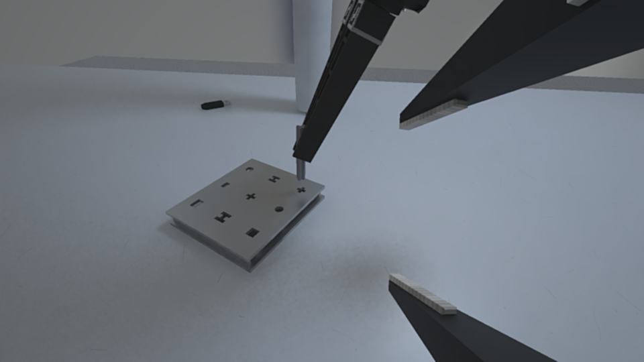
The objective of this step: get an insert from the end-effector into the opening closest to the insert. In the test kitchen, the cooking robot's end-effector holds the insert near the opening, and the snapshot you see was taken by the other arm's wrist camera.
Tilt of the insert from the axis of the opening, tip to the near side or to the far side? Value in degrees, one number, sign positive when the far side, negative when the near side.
2
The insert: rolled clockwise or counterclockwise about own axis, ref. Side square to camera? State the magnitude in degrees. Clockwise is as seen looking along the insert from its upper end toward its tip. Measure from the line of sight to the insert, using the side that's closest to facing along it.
Hard to tell from this view: somewhere between 66 deg clockwise and 20 deg clockwise. I'd look again from closer, or from another side.
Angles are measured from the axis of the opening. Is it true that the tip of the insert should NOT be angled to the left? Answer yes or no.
yes
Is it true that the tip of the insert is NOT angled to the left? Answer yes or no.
no
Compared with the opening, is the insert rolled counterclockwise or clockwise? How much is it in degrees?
Hard to tell from this view: probably between 26 deg clockwise and 21 deg counterclockwise. A closer look or another angle would help.
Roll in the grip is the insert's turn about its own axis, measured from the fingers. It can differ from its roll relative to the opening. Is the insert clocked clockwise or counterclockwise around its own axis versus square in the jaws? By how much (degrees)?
Can't tell exactly from this view: somewhere between 34 deg clockwise and 12 deg counterclockwise. I'd look again from closer, or from another side.
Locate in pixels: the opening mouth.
[301, 189]
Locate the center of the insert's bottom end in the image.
[300, 178]
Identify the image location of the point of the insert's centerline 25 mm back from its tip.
[301, 154]
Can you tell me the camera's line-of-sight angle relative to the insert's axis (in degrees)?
54
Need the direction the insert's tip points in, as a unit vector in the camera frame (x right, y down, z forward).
[-0.05, 0.80, 0.60]
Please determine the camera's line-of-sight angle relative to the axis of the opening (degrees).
53
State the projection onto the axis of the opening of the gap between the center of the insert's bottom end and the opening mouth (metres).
0.014
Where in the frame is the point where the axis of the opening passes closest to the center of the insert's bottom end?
[300, 177]
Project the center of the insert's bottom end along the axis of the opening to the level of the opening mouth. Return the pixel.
[301, 190]
